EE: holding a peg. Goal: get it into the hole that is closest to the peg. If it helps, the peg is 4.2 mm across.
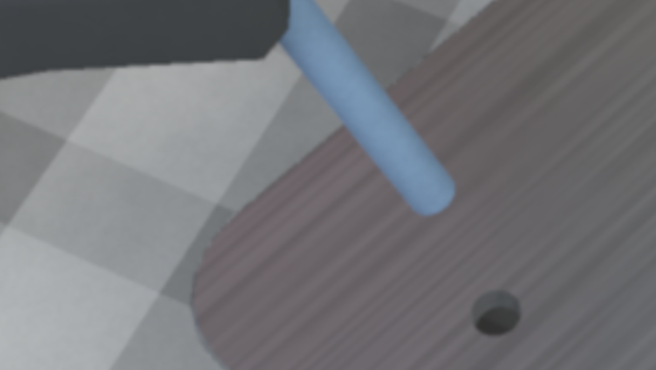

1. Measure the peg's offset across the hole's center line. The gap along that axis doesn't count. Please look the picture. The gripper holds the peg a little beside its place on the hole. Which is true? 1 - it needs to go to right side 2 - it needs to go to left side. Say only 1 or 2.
1
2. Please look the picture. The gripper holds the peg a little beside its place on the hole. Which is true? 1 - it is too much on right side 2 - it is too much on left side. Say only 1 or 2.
2
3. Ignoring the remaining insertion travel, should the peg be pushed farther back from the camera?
No.
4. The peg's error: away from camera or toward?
Away from the camera.
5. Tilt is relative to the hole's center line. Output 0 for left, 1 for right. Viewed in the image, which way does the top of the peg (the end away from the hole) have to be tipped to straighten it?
1
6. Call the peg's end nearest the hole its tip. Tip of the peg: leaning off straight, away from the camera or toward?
Toward
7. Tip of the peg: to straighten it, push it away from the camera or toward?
Away
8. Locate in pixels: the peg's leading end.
(433, 195)
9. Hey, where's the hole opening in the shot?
(496, 312)
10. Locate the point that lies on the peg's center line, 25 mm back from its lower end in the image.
(301, 28)
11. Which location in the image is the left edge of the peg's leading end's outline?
(411, 205)
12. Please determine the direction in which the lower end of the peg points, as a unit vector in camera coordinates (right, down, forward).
[0.33, 0.56, 0.76]
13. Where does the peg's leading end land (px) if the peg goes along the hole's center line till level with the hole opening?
(463, 311)
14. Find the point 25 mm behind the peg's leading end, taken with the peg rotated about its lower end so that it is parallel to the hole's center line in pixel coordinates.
(393, 41)
